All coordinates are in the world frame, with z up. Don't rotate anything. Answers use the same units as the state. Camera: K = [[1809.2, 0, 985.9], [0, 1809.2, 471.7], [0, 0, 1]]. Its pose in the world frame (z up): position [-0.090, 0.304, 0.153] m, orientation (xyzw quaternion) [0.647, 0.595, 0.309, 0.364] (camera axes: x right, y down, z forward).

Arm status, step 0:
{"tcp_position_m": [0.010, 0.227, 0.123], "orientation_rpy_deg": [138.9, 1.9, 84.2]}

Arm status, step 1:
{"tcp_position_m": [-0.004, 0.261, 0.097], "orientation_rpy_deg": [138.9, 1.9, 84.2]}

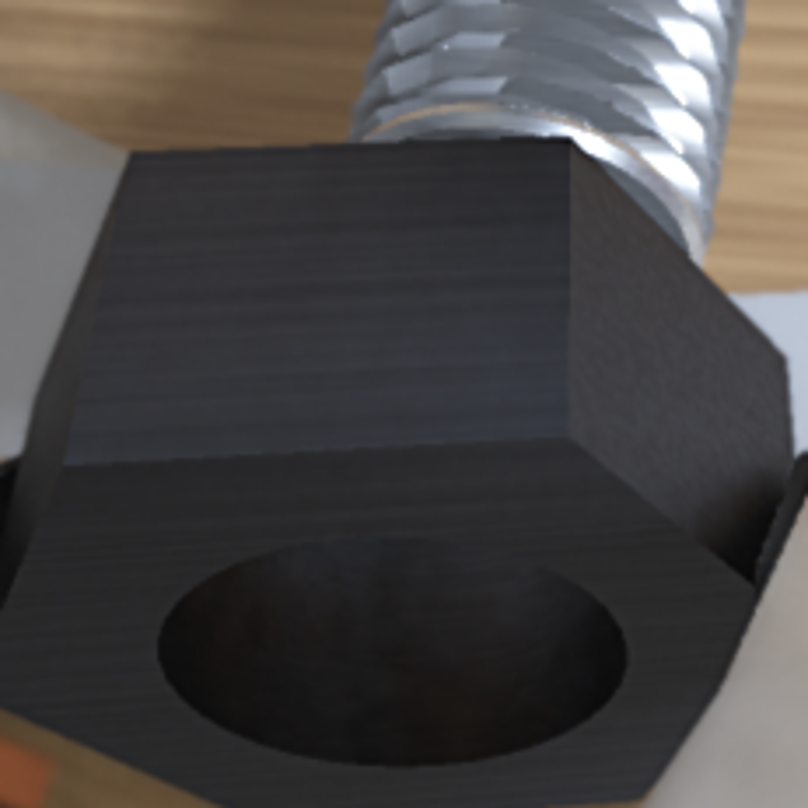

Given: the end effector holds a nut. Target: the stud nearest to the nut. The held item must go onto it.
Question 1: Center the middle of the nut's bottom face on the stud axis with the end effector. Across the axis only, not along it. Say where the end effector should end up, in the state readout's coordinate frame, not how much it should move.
[-0.004, 0.265, 0.097]
